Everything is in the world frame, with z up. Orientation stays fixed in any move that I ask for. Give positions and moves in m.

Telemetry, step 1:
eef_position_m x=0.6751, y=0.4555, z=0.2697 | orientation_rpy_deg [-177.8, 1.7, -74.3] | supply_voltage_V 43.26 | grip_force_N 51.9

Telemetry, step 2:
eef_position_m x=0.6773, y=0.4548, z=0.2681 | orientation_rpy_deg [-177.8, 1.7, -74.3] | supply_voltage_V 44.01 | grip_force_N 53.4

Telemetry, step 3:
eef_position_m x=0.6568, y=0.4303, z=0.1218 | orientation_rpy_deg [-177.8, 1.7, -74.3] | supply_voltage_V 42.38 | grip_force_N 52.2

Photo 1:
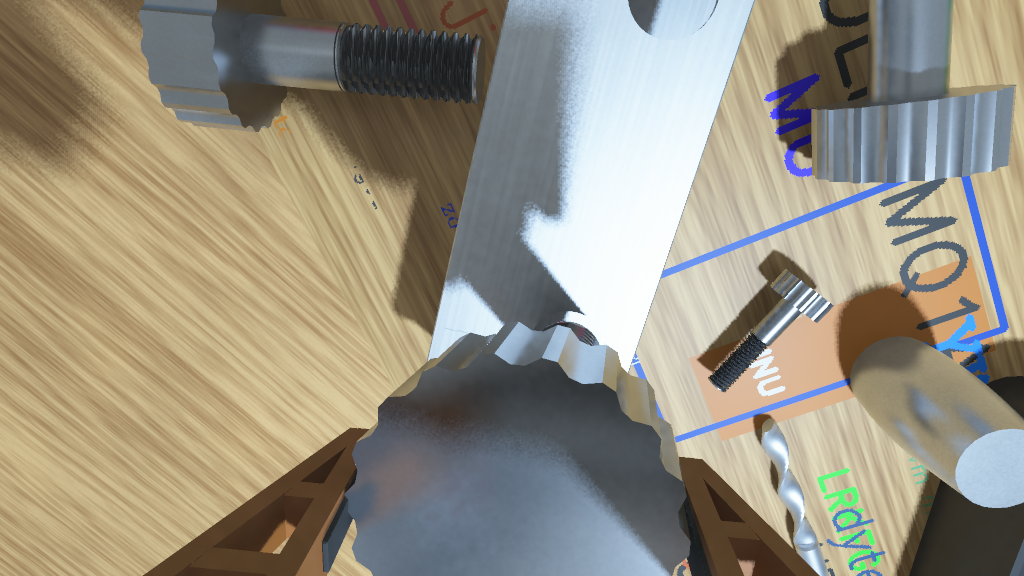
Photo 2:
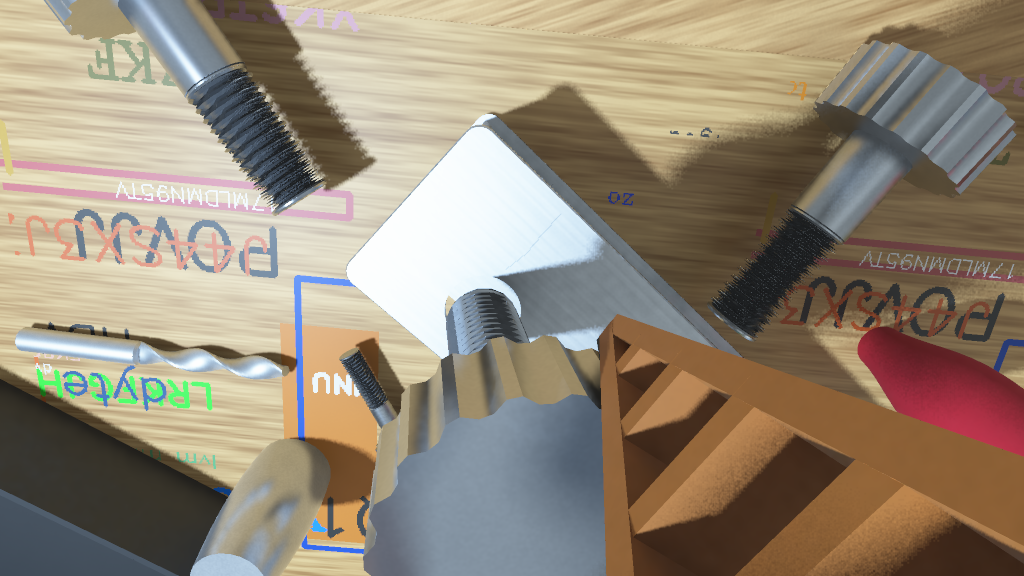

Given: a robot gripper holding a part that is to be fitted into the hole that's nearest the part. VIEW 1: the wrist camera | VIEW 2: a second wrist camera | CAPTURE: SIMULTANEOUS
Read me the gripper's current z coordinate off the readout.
0.1218
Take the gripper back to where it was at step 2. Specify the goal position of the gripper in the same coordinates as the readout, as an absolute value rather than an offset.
x=0.6773, y=0.4548, z=0.2681
